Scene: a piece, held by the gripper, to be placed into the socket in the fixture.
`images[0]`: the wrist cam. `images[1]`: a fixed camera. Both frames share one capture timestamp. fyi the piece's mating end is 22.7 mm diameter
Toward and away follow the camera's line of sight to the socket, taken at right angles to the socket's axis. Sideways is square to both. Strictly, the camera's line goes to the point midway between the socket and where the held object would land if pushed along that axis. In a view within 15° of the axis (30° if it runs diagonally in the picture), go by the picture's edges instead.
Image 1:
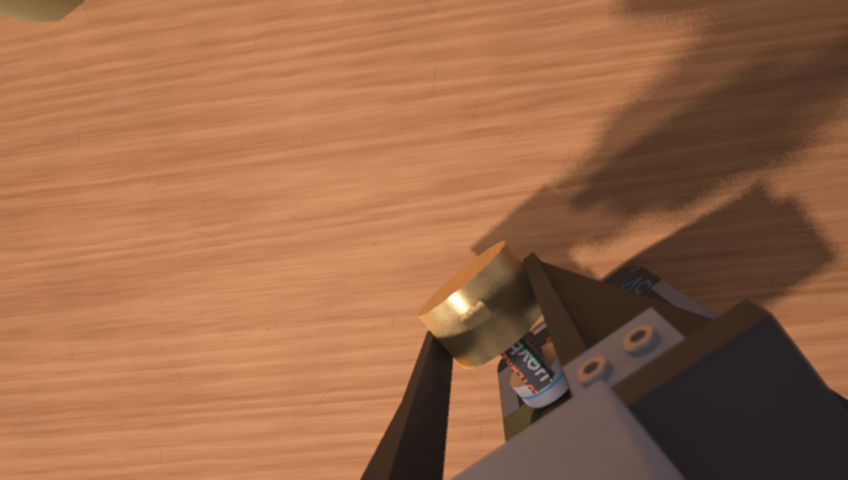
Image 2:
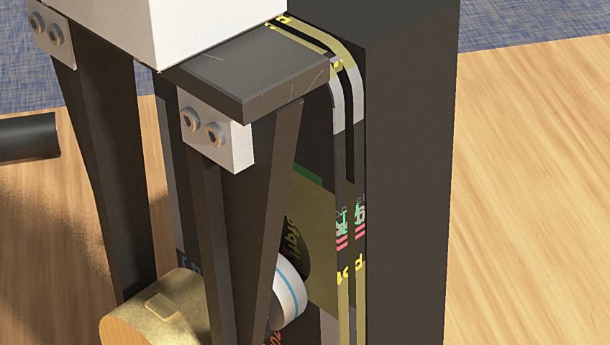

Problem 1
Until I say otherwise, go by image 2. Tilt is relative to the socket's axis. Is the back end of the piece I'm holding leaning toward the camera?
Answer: No.

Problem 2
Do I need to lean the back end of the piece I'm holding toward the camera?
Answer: Yes.

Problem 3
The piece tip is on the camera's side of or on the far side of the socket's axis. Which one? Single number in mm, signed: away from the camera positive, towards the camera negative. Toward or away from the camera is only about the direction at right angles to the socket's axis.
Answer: +8.7

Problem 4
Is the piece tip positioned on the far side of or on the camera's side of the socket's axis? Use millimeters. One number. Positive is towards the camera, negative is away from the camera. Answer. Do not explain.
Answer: -8.7

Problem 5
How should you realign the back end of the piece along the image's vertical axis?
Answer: Tilt it up

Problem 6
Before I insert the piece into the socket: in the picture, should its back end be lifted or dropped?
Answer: Lifted
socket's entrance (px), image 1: (562, 403)
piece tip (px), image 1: (552, 384)
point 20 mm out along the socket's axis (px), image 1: (524, 358)
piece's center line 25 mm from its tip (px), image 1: (506, 331)
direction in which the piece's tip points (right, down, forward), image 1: [0.65, 0.76, 0.02]
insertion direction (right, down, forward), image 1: [0.64, 0.77, 0.08]
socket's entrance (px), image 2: (279, 243)
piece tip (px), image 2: (281, 279)
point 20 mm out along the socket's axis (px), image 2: (225, 277)
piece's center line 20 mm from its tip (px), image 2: (229, 317)
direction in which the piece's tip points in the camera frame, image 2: [0.71, -0.48, 0.52]
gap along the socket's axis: 0.8 mm
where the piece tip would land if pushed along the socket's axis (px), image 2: (283, 278)
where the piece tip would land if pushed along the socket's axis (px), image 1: (553, 386)
